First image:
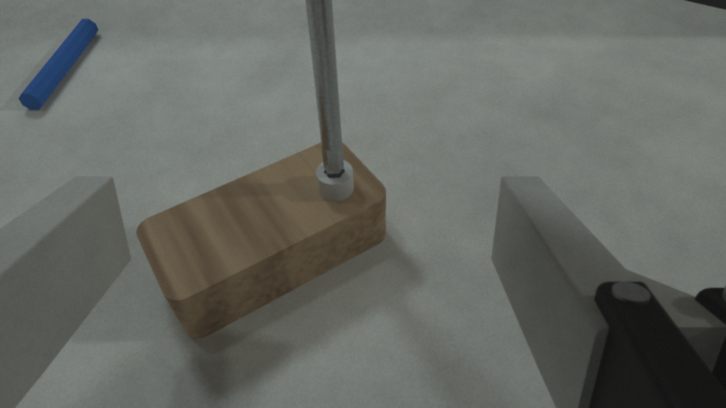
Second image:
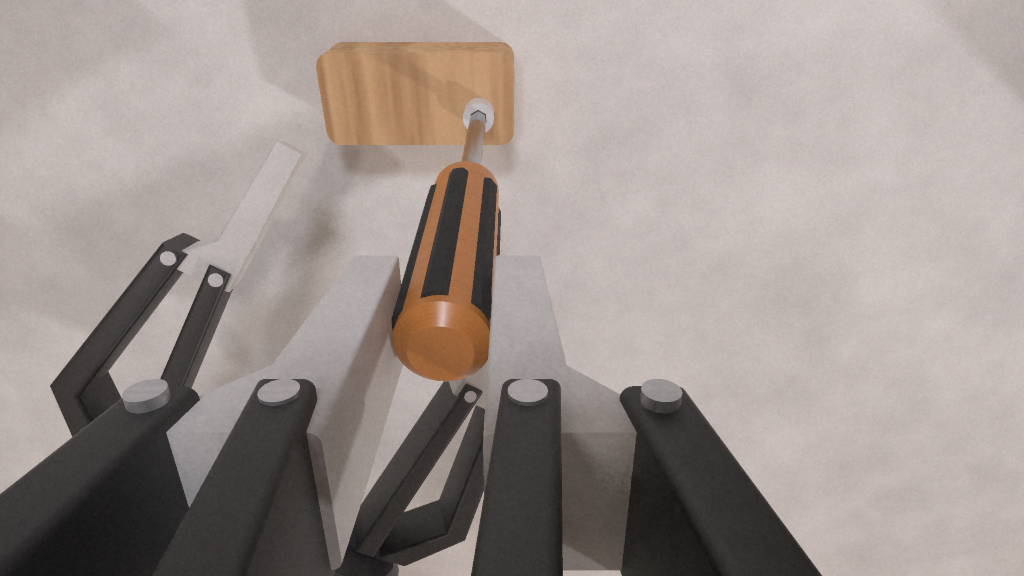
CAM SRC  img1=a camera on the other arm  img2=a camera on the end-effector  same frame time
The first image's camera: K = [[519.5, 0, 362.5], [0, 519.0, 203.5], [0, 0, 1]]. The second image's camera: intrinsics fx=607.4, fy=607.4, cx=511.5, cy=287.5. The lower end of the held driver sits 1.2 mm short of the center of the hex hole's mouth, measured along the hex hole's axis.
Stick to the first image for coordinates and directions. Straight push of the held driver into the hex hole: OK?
Yes. It's lined up and straight, so guide it straight in.
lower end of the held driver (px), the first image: (334, 168)
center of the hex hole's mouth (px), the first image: (334, 171)
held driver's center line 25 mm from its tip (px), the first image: (327, 100)
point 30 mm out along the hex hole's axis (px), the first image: (326, 88)
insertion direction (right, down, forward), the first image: [0.02, 0.67, 0.75]
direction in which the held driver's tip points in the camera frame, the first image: [0.02, 0.67, 0.75]
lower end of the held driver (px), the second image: (478, 119)
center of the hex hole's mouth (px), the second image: (478, 118)
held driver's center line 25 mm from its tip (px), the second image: (474, 142)
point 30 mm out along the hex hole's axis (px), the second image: (473, 146)
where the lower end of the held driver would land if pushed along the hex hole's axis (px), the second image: (478, 118)
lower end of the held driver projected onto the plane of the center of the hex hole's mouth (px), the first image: (334, 171)

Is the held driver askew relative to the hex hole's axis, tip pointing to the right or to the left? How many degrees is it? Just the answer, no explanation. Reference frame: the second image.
0°
